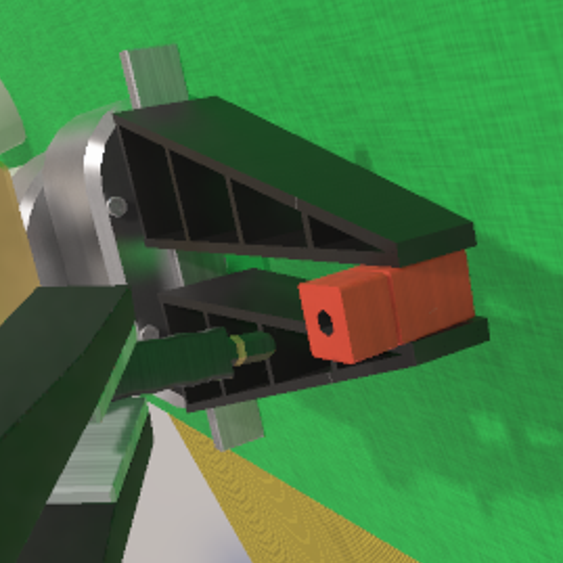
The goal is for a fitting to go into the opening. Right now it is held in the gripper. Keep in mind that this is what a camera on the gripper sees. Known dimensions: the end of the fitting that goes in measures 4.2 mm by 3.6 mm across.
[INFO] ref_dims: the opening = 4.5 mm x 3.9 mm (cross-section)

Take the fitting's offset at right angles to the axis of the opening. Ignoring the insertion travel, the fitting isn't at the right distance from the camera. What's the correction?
Move it farther from the camera.
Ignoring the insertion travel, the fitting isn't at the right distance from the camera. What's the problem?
It's too close to the camera.
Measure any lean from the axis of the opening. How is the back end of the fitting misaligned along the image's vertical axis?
Tilted up
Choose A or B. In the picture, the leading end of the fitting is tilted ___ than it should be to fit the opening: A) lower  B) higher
A
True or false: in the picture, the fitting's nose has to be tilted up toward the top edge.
True
